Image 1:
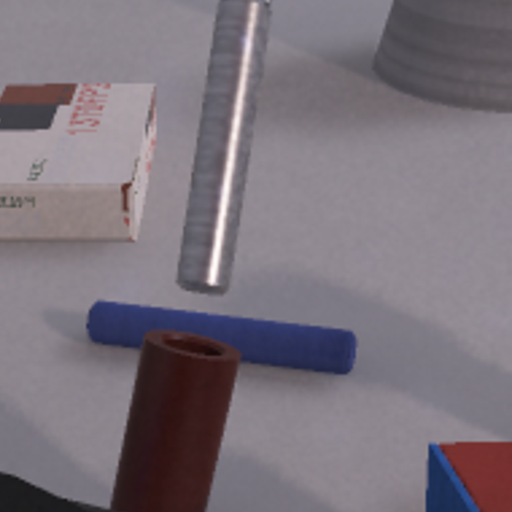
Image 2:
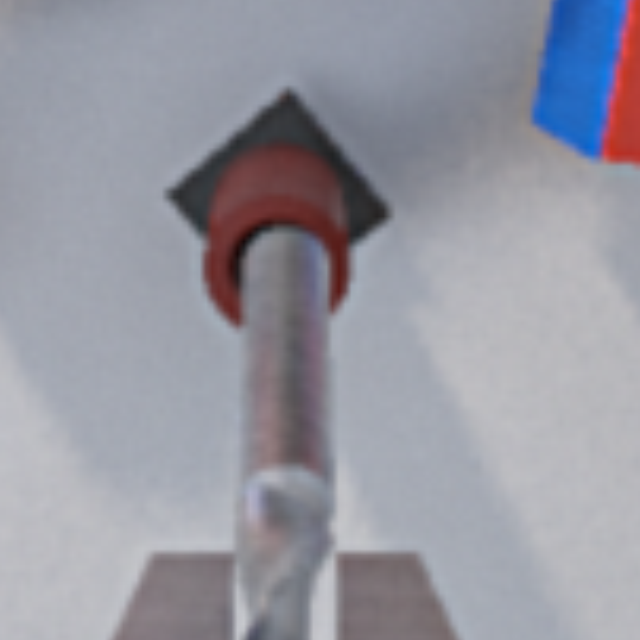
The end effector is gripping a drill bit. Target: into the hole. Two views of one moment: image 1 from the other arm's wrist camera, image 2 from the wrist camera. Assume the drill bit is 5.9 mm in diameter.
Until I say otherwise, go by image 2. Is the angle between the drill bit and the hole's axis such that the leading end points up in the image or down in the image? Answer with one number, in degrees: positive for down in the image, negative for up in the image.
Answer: -17
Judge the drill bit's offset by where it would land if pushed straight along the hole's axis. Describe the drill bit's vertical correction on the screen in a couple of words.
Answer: Move it down
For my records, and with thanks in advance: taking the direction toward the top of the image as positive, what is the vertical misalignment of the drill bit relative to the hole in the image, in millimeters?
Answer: +1.9 mm
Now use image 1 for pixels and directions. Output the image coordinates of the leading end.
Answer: [201, 291]
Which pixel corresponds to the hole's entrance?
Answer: [192, 344]
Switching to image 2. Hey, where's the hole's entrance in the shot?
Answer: [277, 267]
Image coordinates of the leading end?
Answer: [286, 260]
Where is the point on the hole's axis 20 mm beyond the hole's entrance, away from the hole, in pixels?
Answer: [276, 330]
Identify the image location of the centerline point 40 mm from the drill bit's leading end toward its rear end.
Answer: [285, 607]
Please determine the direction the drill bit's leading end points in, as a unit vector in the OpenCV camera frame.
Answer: [0.00, -0.42, 0.91]
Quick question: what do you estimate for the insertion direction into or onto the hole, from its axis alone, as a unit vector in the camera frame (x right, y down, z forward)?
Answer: [0.00, -0.13, 0.99]
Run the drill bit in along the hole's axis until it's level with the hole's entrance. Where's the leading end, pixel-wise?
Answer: [286, 243]
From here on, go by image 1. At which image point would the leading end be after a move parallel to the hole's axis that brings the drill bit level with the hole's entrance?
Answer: [189, 348]
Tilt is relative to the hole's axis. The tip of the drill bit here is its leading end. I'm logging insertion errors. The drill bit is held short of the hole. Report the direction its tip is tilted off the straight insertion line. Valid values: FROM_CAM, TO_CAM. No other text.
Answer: TO_CAM
